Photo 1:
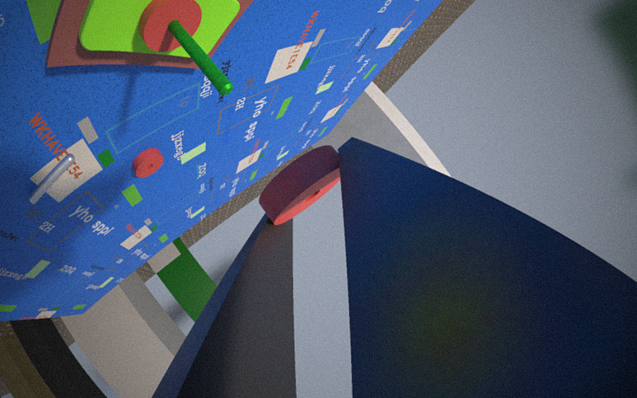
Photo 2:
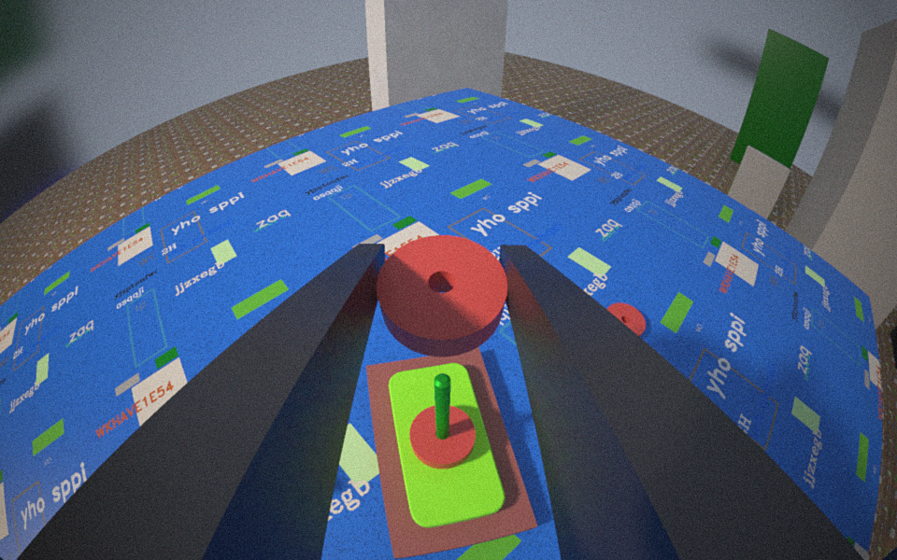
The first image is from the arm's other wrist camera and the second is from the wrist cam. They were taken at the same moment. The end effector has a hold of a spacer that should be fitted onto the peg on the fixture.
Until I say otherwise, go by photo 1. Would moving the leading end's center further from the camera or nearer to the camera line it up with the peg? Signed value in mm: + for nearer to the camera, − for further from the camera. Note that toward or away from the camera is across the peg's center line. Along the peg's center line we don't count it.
-2.6

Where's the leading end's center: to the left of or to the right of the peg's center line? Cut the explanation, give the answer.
Left

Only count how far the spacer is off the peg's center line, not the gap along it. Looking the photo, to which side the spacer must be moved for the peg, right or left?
Right

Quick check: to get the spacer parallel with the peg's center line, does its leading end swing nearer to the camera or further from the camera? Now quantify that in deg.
7° nearer

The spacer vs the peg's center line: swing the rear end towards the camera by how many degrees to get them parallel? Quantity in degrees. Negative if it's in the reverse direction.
-7
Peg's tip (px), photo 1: (228, 91)
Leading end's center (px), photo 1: (296, 176)
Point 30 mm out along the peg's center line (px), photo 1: (275, 147)
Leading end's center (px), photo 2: (442, 302)
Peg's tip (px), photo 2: (442, 378)
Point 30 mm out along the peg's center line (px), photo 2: (442, 326)
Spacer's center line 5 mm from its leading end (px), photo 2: (442, 291)
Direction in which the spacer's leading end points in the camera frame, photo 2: [-0.01, 0.62, 0.79]
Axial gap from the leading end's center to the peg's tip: 43.0 mm
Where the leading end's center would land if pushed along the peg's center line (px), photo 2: (442, 385)
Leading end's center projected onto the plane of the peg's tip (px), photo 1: (224, 90)

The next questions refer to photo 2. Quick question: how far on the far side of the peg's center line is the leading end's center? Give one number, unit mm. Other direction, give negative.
-2.7
